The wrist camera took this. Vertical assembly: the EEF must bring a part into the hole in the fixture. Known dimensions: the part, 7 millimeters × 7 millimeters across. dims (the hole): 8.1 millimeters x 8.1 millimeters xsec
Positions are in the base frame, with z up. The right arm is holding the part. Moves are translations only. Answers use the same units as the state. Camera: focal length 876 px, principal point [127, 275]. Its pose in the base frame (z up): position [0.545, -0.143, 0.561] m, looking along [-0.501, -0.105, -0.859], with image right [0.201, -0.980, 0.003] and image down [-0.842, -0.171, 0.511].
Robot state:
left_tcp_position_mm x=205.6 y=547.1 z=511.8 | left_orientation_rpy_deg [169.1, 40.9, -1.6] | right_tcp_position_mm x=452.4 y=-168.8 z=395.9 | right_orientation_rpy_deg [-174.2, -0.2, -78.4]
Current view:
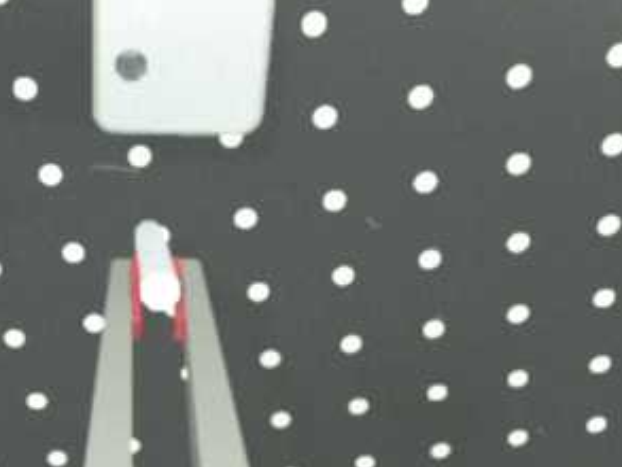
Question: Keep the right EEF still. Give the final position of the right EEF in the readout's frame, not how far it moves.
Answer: x=452.4 y=-168.8 z=395.9
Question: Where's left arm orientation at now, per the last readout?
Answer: [169.1, 40.9, -1.6]
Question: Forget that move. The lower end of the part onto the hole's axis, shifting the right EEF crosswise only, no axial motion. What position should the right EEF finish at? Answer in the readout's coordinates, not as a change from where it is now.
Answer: x=493.3 y=-155.6 z=395.9
